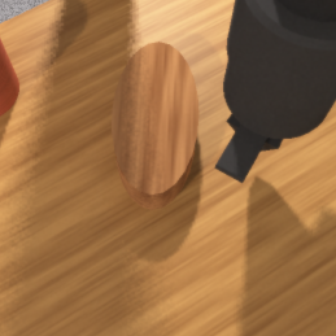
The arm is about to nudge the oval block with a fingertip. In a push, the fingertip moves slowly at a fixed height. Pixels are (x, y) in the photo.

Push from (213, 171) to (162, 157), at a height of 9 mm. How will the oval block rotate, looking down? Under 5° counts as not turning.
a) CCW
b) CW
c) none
b
